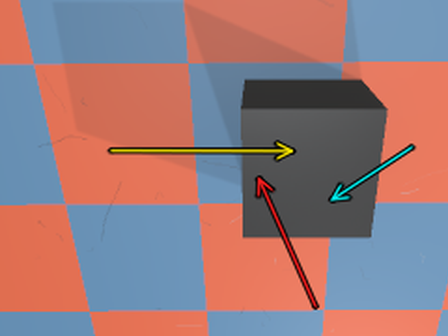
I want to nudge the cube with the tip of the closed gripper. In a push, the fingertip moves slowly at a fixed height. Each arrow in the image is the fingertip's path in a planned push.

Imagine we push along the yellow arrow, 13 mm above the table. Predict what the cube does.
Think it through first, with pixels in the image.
The push goes from (110, 150) to (291, 150).
In the image, it goes mostly right.
The center of mass is at (304, 155). Projected to the push's height, it's at (303, 150).
The push's line passes through the center of mass.
Pushing right, through the center of mass, slides it with almost no turn.
Answer: It slides along with almost no turn.
